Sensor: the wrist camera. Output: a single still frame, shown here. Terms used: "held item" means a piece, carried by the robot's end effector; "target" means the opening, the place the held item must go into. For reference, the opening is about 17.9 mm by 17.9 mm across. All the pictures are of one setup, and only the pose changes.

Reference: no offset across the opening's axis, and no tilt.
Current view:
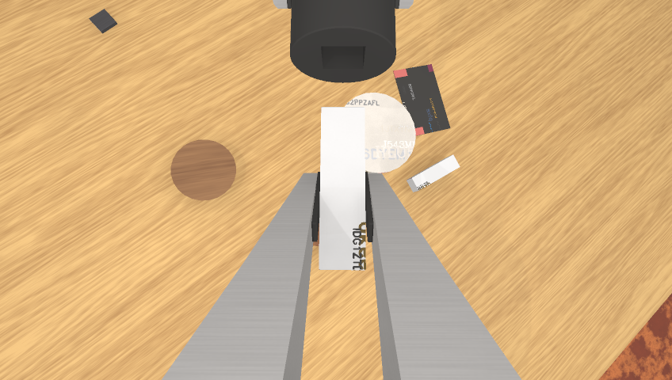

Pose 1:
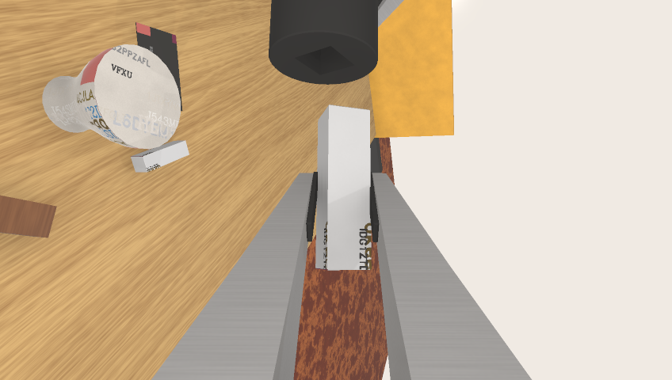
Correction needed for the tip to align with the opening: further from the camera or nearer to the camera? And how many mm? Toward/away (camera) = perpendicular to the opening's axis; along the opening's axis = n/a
Nearer, 2.4 mm

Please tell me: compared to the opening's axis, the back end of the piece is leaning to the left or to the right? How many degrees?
Right, 1°

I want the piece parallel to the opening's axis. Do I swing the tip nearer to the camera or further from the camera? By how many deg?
Nearer, 2°

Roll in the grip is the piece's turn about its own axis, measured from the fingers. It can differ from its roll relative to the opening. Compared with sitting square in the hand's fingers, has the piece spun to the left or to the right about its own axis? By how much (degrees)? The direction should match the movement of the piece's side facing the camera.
Right, 18°
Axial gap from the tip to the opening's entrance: 21.7 mm

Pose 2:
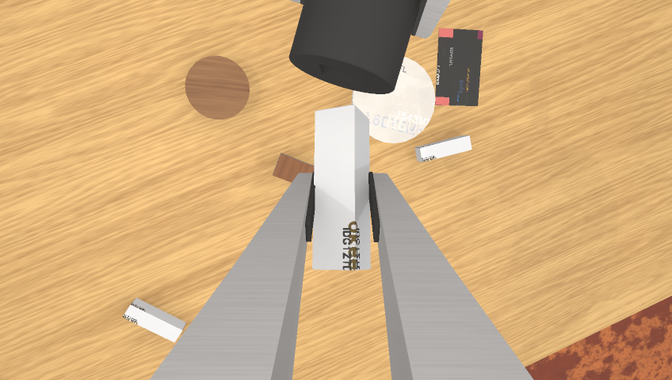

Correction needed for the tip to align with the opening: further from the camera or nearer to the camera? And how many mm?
Further, 0.4 mm

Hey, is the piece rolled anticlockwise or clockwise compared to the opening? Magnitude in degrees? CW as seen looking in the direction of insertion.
Anticlockwise, 23°

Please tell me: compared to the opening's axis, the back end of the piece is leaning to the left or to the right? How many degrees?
Right, 15°

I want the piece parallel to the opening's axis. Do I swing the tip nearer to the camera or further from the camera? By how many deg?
Nearer, 15°

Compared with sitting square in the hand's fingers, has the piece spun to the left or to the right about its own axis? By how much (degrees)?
Left, 23°
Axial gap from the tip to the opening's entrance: 15.0 mm

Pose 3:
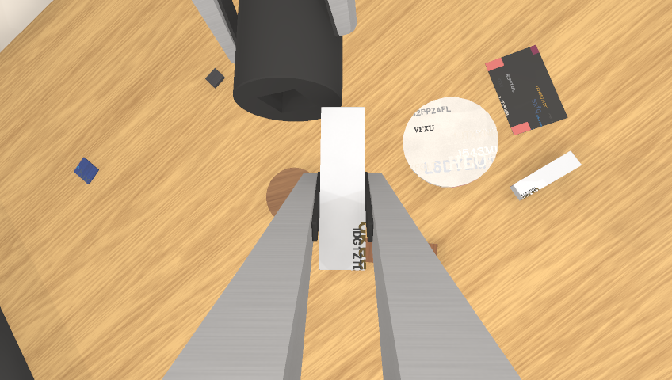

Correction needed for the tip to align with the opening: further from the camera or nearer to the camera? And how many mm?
Further, 1.8 mm

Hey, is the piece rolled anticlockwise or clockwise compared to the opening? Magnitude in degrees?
Clockwise, 25°

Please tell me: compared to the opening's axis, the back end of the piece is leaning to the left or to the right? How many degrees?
0°

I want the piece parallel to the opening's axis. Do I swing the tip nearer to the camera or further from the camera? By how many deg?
0°

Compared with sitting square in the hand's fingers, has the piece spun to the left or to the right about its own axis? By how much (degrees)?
0°
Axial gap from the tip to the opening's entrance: 5.5 mm

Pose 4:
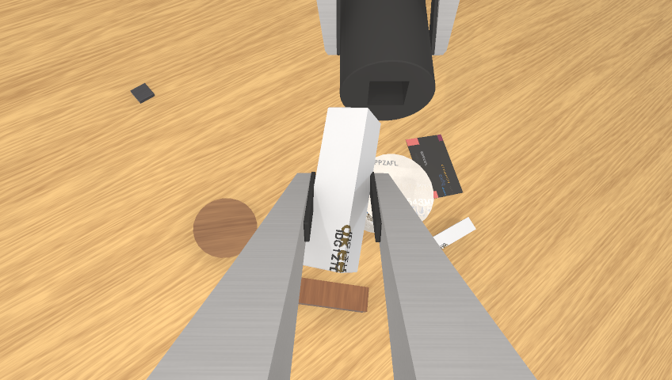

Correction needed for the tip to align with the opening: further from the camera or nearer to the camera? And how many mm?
Further, 17.6 mm

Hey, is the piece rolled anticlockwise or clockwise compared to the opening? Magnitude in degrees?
Anticlockwise, 21°

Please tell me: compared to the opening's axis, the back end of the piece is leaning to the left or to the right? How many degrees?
Left, 11°

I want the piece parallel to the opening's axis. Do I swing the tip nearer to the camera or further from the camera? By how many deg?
Further, 15°

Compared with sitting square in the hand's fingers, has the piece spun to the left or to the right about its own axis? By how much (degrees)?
Left, 22°
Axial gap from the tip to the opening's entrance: 23.3 mm

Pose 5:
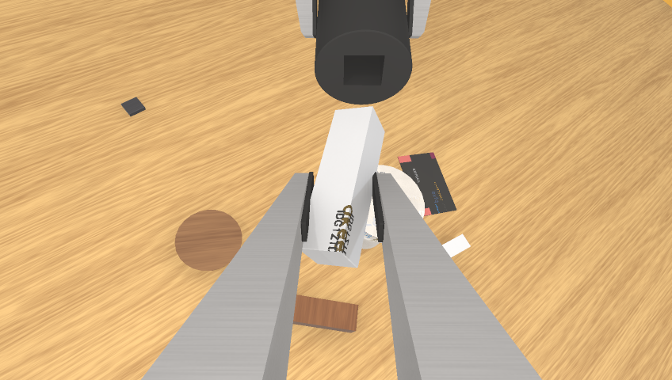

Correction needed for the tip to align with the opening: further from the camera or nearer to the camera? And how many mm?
Nearer, 2.9 mm

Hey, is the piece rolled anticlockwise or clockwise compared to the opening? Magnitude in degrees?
Anticlockwise, 22°

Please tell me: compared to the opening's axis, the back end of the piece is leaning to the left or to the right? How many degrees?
Left, 12°

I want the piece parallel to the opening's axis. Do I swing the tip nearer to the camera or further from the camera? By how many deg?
Further, 2°

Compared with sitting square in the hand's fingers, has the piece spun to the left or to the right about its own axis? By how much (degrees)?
Left, 23°
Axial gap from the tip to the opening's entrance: 26.5 mm

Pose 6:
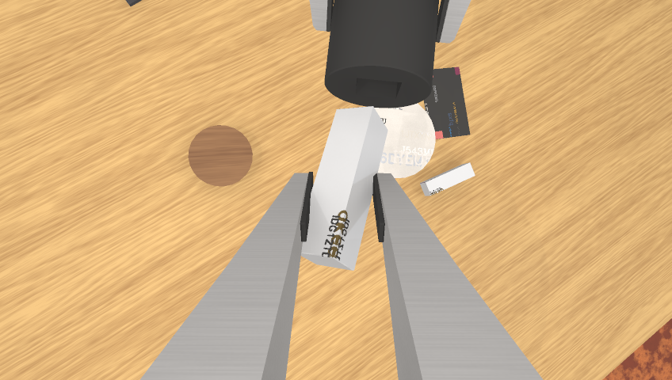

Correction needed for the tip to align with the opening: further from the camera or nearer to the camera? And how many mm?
Nearer, 3.2 mm

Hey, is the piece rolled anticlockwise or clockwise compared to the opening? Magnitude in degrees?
Anticlockwise, 30°

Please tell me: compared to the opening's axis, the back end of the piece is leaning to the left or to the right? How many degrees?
Left, 8°

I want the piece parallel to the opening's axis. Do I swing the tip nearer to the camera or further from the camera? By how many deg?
Nearer, 15°

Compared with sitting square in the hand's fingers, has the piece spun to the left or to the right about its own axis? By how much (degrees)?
Left, 27°
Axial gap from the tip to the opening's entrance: 12.5 mm

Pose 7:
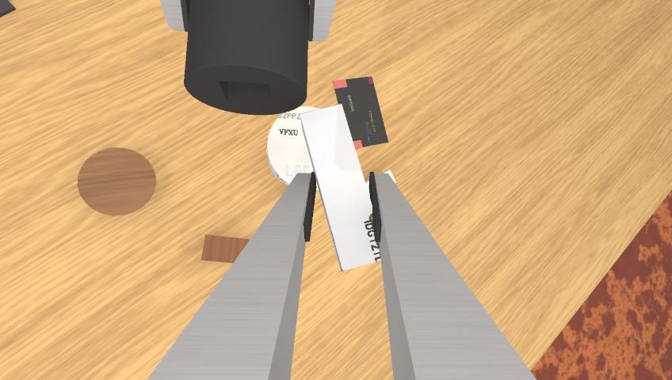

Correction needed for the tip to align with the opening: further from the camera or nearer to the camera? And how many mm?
Nearer, 10.0 mm

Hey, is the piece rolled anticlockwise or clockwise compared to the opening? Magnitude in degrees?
Anticlockwise, 5°

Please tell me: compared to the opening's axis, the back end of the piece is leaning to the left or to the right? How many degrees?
Right, 15°

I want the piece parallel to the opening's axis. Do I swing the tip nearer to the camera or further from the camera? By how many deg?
Nearer, 5°

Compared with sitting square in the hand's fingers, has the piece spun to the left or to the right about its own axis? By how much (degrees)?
Right, 3°
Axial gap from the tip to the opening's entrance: 3.8 mm
